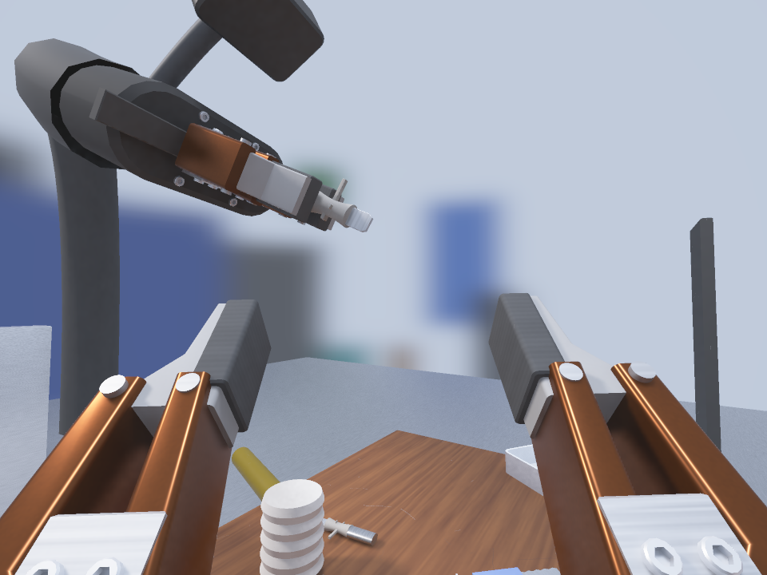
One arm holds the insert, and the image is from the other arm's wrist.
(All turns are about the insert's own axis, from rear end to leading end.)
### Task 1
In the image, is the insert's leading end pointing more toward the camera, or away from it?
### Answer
Toward

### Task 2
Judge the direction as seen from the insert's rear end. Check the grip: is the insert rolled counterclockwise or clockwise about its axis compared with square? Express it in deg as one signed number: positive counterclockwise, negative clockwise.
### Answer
6
